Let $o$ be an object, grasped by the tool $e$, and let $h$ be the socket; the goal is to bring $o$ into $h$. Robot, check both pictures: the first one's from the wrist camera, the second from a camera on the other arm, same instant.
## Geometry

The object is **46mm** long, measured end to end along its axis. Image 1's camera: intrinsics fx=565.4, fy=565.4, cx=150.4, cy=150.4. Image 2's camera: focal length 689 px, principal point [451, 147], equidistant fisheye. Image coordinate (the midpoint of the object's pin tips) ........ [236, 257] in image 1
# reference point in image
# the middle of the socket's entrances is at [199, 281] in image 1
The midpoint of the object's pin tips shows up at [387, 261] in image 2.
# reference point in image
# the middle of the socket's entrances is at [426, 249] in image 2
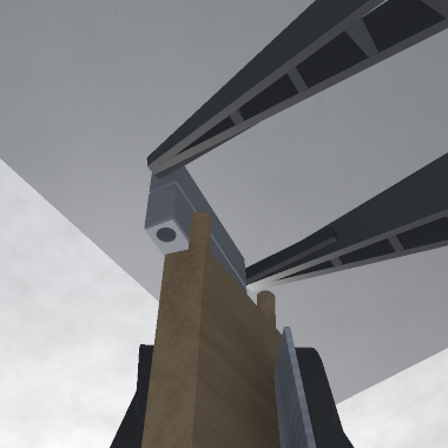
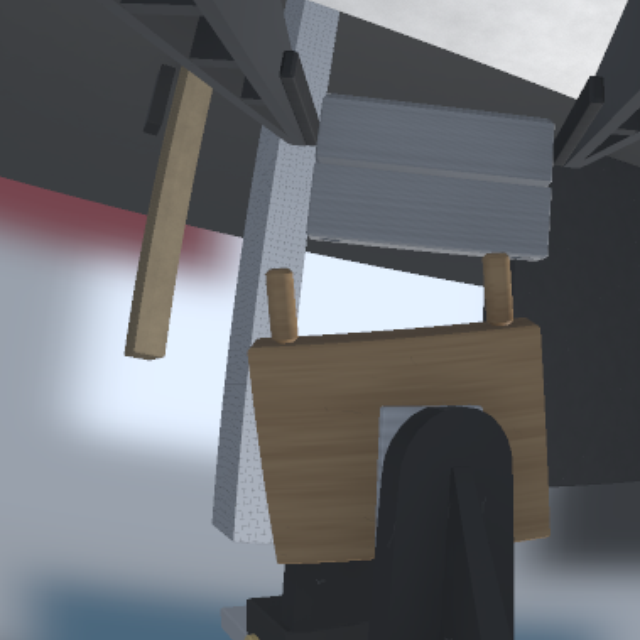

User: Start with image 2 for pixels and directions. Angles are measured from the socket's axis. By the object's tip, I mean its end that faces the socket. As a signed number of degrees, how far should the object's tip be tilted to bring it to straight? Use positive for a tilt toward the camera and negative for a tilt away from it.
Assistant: -9.0°

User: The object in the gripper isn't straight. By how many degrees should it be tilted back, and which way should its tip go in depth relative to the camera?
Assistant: 9.0°, tip away from the camera

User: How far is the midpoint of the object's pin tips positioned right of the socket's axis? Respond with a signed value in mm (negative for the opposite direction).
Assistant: -6

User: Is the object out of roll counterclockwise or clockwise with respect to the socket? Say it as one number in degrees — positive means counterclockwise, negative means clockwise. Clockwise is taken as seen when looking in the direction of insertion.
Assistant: -0.1

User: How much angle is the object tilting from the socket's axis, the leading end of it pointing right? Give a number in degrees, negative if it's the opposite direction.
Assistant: -9.3

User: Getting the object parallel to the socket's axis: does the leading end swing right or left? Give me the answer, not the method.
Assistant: right

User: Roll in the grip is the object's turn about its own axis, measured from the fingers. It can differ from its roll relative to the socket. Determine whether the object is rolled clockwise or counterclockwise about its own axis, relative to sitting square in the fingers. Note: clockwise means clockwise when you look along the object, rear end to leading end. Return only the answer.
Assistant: counterclockwise

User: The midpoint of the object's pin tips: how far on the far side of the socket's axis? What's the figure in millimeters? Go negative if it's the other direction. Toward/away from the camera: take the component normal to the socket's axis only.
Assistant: -12
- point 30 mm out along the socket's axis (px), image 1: [197, 403]
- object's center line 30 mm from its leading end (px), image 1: [233, 403]
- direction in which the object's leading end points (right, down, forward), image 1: [0.12, -0.73, 0.67]
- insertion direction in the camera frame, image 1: [0.08, -0.57, 0.82]
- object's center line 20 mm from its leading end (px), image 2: [398, 393]
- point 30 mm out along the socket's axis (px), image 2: [411, 430]
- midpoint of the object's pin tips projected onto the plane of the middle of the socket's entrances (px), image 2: [389, 238]
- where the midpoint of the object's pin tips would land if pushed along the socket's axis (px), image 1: [235, 246]

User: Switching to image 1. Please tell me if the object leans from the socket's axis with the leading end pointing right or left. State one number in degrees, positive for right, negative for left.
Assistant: 3.3

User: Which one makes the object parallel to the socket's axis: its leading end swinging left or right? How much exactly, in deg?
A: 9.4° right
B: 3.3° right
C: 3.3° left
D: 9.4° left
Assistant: C
